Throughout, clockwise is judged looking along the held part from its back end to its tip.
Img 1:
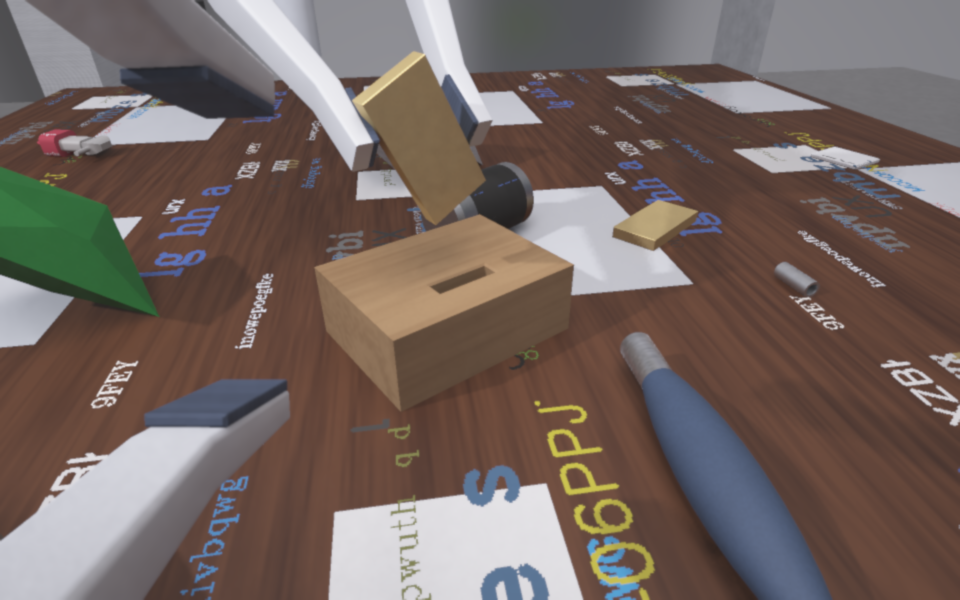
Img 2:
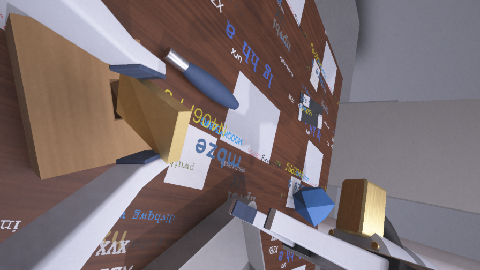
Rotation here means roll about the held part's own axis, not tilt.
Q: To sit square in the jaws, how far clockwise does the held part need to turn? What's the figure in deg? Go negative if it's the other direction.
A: +3
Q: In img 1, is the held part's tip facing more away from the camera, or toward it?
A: away
